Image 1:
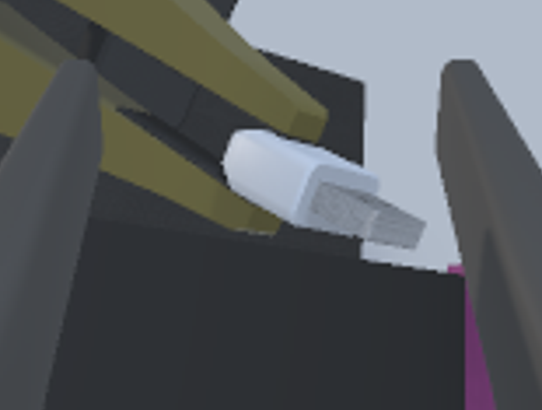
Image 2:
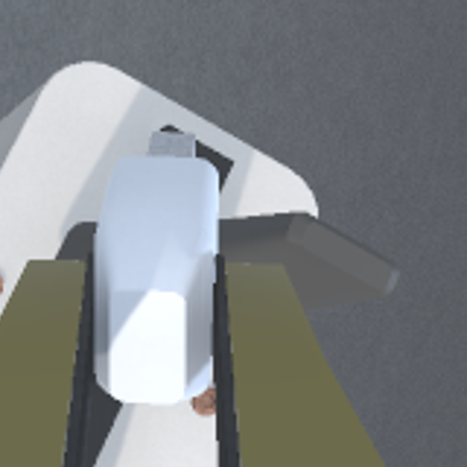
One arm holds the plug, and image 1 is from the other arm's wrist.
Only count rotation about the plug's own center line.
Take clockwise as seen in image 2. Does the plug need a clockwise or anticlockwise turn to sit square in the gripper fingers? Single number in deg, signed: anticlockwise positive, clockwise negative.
-1
